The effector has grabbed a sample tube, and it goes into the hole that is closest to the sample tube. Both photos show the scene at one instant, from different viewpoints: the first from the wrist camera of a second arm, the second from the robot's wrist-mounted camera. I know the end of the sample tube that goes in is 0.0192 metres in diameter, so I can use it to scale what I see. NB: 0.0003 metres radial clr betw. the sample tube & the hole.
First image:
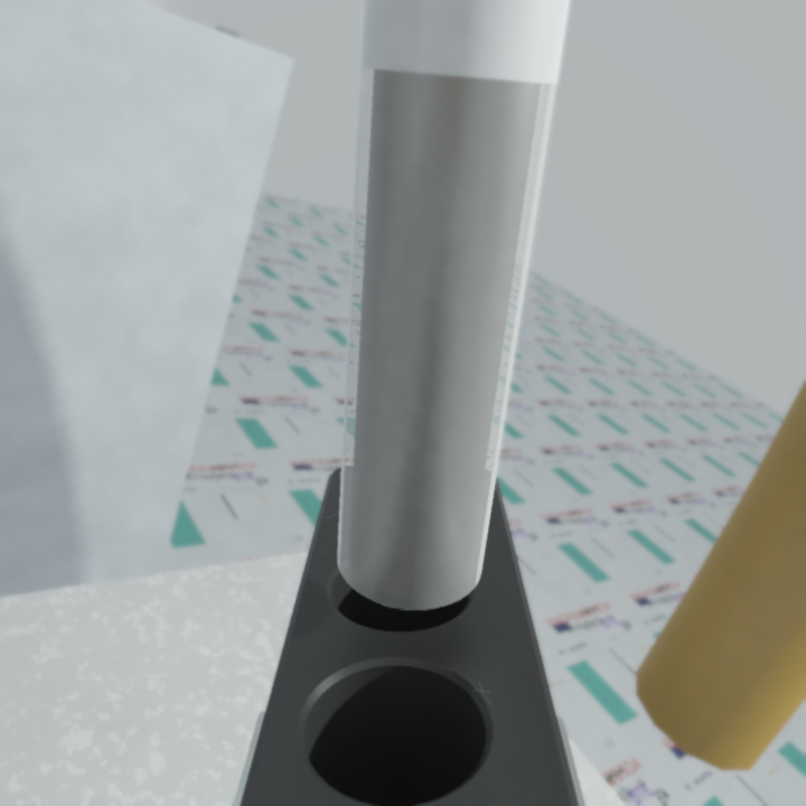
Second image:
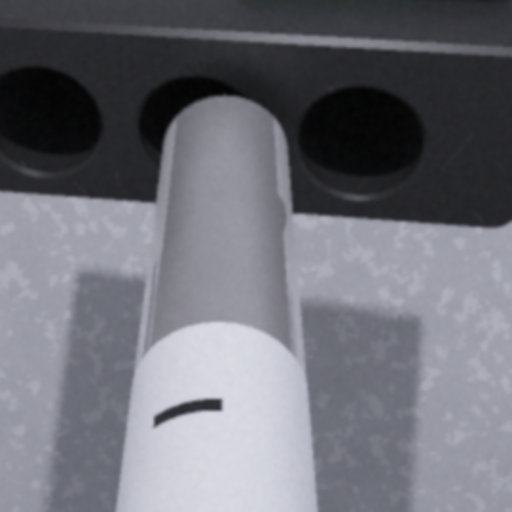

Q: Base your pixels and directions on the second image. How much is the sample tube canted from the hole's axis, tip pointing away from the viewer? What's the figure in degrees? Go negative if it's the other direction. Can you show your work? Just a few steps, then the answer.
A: If it were straight, the sample tube would be seen about 32° from end-on
It's seen about 27° from end-on
Its tail end leans 32 - 27 = 5° toward the viewer, so its tip points away from the viewer
=> +5
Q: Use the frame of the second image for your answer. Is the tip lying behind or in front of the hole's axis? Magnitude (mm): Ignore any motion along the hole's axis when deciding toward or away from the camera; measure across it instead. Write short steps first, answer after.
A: The second image: tip at [225, 149], hole at [198, 133]
The first image: tip at [408, 565], hole at [400, 584]
Let g be the gap along the axis, d the offset away from the second image's camera, and s the offset to the right in the second image
s ≈ 4.8 mm
In the second image it looks 1.4 mm out along the axis: 0.52 g + 0.86 d - 0.02 s = 1.4
In the first image it looks 2.5 mm out along the axis: 0.83 g + 0.12 d - 0.55 s = 2.5
Solving: g = 6.5 mm, d = -2.2 mm
=> In front, 2.2 mm
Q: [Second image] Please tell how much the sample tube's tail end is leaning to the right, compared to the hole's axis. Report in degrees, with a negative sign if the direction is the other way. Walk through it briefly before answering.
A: Tip at [225, 149]
50 mm back along its center line: [220, 343]
If it were straight, that would be at [180, 366]
The difference has a component of 34.1 px to the right
At about 8.52 px/mm, that's 34.1 / 8.52 = 4.0 mm
Its tail end leans asin(4.0 / 50) = 5° that way, so its tip points to the left
=> +5
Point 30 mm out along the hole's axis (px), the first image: [401, 386]
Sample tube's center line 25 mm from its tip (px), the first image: [425, 395]
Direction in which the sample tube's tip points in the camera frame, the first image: [-0.08, 0.90, 0.42]
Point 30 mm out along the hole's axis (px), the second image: [170, 241]
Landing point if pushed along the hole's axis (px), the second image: [229, 129]
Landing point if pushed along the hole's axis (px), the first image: [408, 606]
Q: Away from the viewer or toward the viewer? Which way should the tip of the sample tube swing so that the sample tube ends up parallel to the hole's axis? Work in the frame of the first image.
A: Toward
